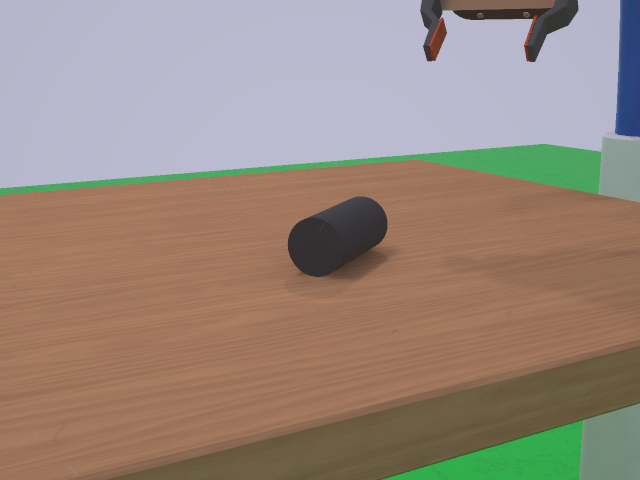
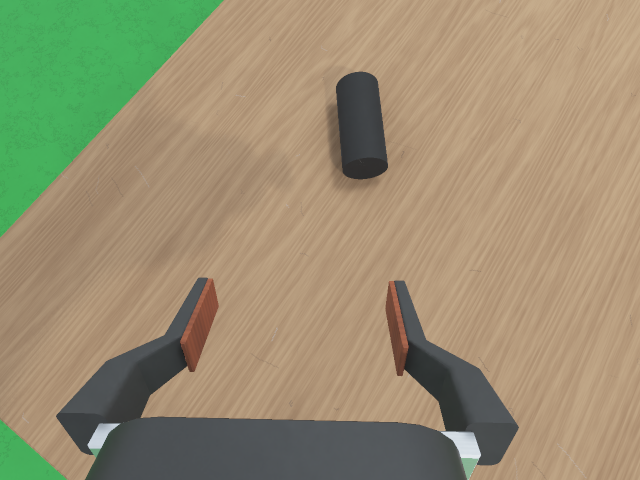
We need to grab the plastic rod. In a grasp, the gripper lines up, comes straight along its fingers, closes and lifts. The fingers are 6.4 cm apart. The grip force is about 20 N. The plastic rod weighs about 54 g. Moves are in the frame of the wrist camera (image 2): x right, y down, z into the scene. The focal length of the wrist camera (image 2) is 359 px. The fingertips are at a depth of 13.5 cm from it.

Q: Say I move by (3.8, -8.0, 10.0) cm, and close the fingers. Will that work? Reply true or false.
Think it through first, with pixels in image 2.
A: Open fingertips: (317, 147) and (415, 148)
Their height above the table: 4.2 cm
Way in: clear.
Between the pads: nothing. They close 0.6 cm short of it.
Answer: false

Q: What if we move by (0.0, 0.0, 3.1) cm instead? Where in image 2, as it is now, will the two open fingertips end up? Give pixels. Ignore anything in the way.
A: (235, 282) and (374, 284)

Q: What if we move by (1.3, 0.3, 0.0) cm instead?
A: (250, 301) and (421, 304)

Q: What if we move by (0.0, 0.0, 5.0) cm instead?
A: (244, 277) and (368, 279)

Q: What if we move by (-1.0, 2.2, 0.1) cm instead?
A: (189, 348) and (358, 351)
